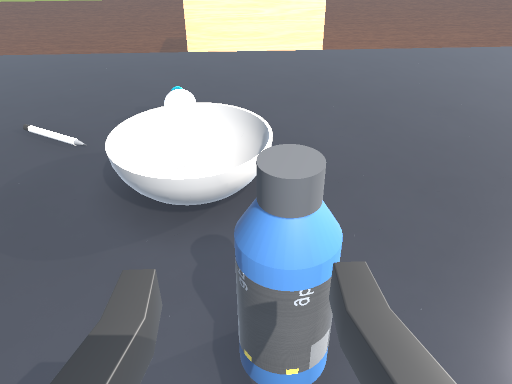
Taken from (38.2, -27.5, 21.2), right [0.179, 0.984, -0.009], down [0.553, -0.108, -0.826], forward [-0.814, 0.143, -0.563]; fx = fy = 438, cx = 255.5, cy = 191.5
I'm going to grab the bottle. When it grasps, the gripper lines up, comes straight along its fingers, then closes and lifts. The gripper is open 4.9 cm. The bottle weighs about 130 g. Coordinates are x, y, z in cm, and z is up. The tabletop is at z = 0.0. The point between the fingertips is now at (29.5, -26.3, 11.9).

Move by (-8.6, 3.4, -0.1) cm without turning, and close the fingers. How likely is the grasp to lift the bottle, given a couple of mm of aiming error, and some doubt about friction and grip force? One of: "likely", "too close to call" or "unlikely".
likely

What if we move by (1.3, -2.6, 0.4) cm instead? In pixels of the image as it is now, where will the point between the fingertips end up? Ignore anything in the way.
(148, 324)

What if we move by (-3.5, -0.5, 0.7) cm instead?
(215, 198)

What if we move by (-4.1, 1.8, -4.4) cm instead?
(274, 281)

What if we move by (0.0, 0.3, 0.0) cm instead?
(257, 282)

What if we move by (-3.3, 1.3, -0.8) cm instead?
(266, 229)

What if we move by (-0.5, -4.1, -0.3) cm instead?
(100, 300)
